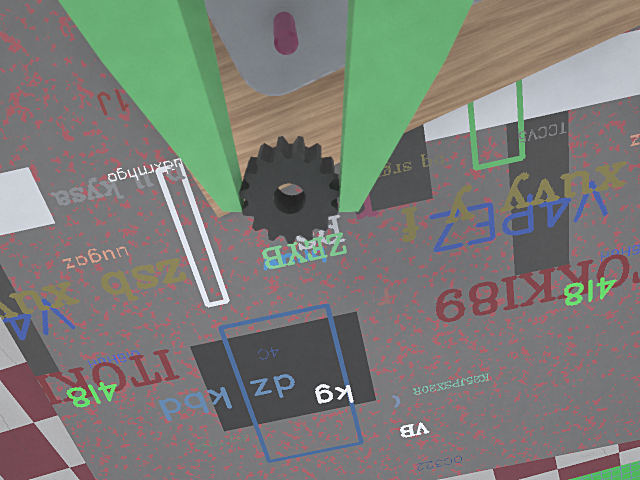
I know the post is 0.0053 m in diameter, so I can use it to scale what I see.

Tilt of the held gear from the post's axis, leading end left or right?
right

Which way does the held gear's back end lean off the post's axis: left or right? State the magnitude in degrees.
left, 4°

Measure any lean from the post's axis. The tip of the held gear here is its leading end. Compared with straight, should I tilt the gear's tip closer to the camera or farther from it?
Closer to the camera.

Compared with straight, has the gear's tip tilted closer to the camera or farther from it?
Farther from the camera.

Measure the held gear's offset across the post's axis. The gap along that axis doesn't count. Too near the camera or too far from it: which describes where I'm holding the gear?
Too far from it.

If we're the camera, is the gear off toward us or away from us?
away from us
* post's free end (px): (286, 43)
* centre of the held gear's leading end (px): (291, 181)
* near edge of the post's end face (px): (285, 35)
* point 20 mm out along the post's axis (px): (288, 67)

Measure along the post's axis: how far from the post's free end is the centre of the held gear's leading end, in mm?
Can't tell exactly when looking along the axis: about 2 to 17 mm. A side view would settle it.
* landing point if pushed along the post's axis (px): (290, 160)
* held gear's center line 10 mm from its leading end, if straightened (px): (293, 201)
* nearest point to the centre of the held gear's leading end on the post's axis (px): (287, 56)
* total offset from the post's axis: 27.0 mm
